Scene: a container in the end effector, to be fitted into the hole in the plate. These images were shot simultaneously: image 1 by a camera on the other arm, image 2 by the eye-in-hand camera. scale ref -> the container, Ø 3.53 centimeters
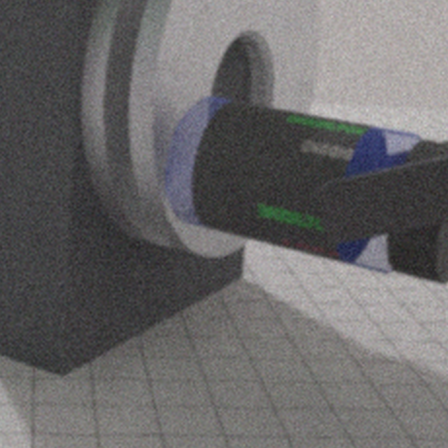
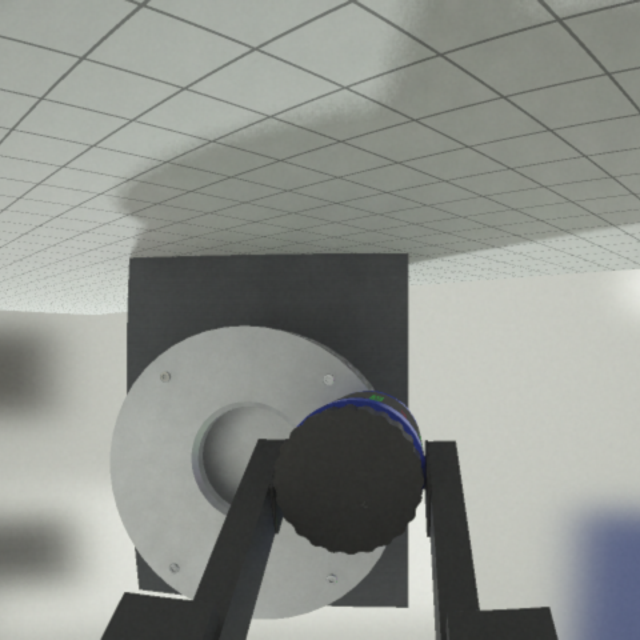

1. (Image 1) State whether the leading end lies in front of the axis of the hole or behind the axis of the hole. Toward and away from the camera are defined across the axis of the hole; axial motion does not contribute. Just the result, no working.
in front
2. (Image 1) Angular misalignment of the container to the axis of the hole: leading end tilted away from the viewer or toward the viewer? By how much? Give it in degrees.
1° toward
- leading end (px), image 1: (194, 158)
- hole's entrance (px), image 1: (243, 102)
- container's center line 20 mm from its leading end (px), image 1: (260, 173)
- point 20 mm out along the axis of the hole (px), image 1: (302, 111)
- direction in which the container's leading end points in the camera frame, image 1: [-0.84, -0.19, 0.51]
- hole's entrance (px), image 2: (249, 463)
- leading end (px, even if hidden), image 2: (368, 442)
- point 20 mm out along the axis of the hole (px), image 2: (234, 474)
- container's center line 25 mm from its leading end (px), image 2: (363, 452)
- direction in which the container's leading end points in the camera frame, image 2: [0.01, 0.08, 1.00]
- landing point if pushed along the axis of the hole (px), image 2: (370, 438)
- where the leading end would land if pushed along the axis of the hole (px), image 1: (169, 153)
